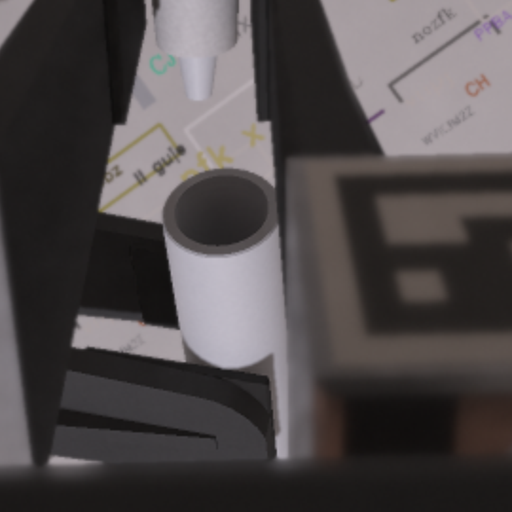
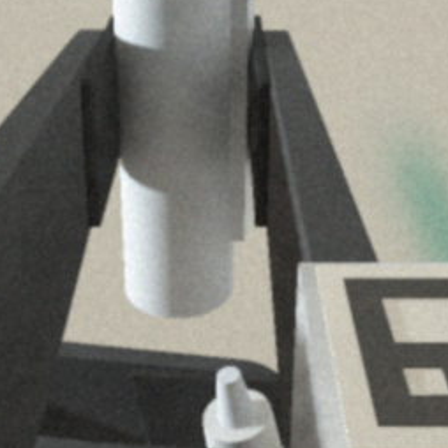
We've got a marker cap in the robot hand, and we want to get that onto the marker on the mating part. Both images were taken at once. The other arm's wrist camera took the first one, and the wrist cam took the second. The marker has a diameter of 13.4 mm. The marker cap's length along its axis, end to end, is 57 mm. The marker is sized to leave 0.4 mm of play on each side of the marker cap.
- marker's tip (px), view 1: x=198, y=94
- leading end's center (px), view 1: x=221, y=209
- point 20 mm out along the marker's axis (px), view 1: x=203, y=206
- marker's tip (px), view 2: x=228, y=374
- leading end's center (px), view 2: x=180, y=286
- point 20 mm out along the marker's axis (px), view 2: x=206, y=278
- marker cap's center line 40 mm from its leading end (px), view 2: x=176, y=63
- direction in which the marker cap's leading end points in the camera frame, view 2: [-0.01, 0.94, 0.35]
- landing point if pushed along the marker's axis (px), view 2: x=198, y=361
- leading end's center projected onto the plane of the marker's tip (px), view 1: x=218, y=114
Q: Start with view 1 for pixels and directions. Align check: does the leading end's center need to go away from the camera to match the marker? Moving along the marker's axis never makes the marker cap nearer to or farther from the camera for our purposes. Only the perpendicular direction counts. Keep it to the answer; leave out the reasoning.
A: yes
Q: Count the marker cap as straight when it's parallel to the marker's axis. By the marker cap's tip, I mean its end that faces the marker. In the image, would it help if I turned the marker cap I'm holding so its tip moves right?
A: Yes
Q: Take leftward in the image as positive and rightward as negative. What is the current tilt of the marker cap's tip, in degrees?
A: 4°
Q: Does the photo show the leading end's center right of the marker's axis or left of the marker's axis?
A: right
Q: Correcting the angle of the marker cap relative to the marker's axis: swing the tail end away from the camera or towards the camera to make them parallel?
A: towards
